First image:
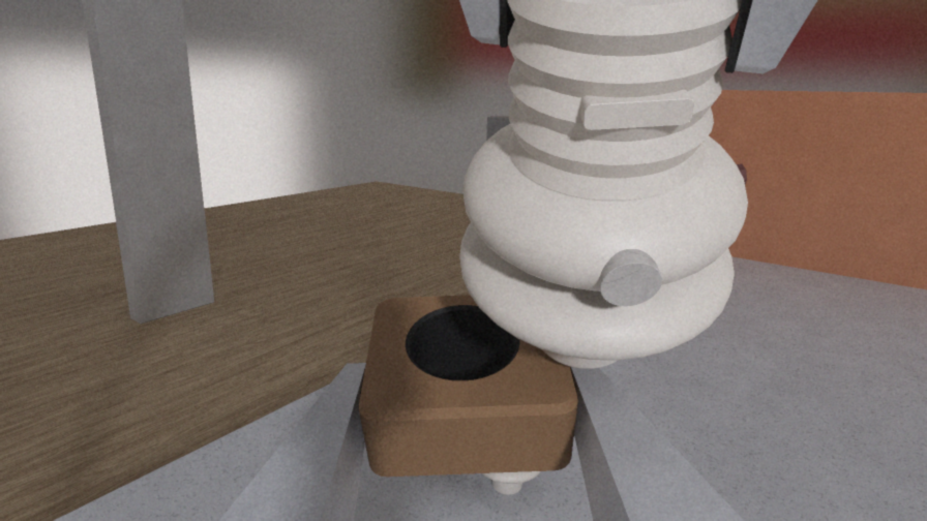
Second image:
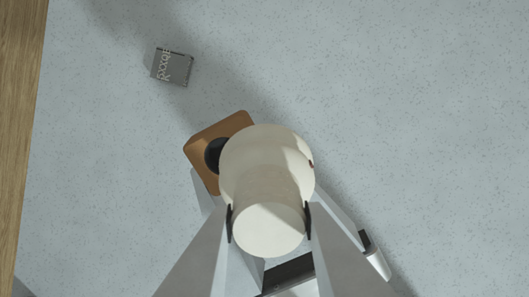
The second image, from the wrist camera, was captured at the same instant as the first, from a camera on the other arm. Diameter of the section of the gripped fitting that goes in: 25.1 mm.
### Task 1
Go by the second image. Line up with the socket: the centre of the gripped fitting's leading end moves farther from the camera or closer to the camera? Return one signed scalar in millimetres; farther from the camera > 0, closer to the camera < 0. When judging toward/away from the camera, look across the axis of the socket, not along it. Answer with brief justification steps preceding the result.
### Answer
The second image: tip at [265, 148], socket at [224, 157]
The first image: tip at [582, 330], socket at [462, 339]
Let g be the gap along the axis, d the offset away from the second image's camera, and s the offset to the right in the second image
s ≈ 25.9 mm
In the second image it looks -15.8 mm out along the axis: 0.38 g + 0.92 d - 0.13 s = -15.8
In the first image it looks 1.1 mm out along the axis: 0.76 g - 0.48 d - 0.45 s = 1.1
Solving: g = 6.5 mm, d = -16.2 mm
Final answer: 16.2
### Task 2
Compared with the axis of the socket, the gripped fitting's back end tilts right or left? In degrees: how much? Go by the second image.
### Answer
right, 4°
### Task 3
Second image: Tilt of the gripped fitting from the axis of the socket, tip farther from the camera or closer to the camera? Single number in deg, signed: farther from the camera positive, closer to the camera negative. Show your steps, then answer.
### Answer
If it were straight, the gripped fitting would be seen about 19° from end-on
It's seen about 27° from end-on
Its back end leans 27 - 19 = 8° farther from the camera, so its tip points closer to the camera
Final answer: -8
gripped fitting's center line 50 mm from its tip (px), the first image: [602, 156]
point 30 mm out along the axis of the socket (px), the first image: [458, 242]
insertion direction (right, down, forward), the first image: [0.04, 0.84, 0.54]
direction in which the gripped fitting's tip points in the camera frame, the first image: [0.06, 0.75, 0.66]
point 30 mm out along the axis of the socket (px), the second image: [218, 174]
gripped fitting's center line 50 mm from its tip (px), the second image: [267, 190]
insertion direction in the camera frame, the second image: [0.03, -0.33, 0.94]
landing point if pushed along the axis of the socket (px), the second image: [265, 145]
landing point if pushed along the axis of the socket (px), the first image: [580, 349]
